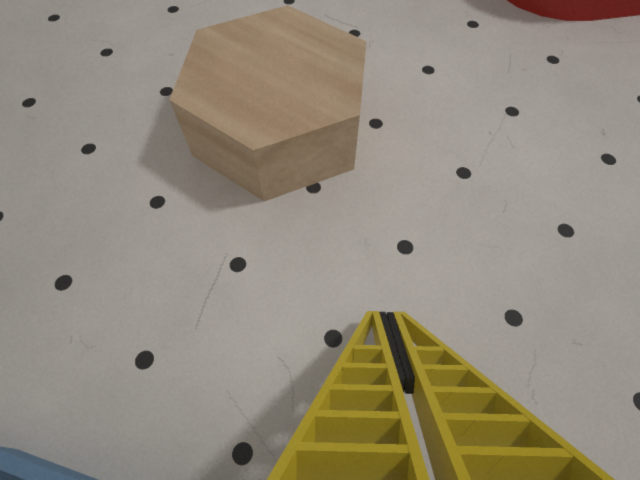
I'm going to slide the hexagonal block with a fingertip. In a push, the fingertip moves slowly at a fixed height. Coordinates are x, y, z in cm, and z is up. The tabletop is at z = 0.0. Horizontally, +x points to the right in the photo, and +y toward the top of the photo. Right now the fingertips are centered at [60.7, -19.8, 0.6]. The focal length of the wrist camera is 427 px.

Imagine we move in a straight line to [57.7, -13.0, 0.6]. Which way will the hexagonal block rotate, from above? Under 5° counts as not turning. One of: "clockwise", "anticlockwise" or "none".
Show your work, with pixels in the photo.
The push goes from [385, 318] to [294, 147].
In the photo, it goes mostly up.
The center of mass is at [276, 100]. Projected to the push's height, it's at [278, 116].
The push's line passes through the center of mass.
Pushing up, through the center of mass, slides it with almost no turn.
Answer: none

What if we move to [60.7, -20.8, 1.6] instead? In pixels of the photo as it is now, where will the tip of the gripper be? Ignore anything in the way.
[393, 343]

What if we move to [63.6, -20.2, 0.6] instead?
[483, 330]

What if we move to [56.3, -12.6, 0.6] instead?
[258, 140]

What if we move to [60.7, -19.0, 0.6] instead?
[383, 296]
